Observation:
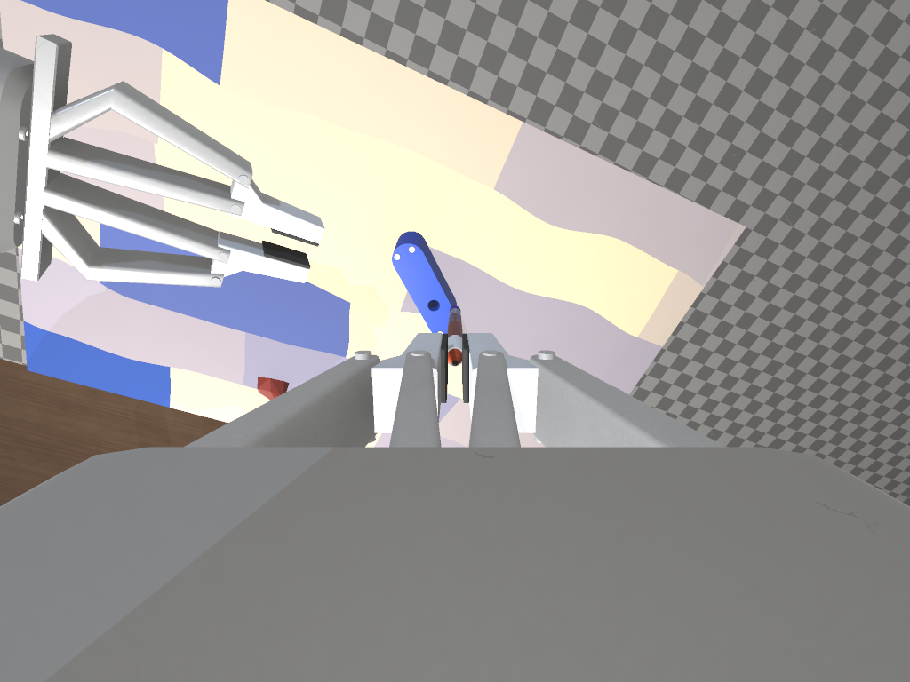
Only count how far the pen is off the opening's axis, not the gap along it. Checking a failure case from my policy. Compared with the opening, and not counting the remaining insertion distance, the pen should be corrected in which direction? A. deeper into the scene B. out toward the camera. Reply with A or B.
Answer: B
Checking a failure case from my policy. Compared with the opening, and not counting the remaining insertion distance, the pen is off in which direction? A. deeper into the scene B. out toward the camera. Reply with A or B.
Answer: A
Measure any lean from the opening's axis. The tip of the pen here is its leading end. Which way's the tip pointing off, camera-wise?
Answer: Away from the camera.
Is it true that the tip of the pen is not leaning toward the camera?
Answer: Yes
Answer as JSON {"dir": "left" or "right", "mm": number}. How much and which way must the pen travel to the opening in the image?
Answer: {"dir": "left", "mm": 14}
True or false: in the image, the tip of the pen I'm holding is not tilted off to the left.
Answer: True
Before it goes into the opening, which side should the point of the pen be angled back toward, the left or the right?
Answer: It should be angled back toward the left.
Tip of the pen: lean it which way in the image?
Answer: Left
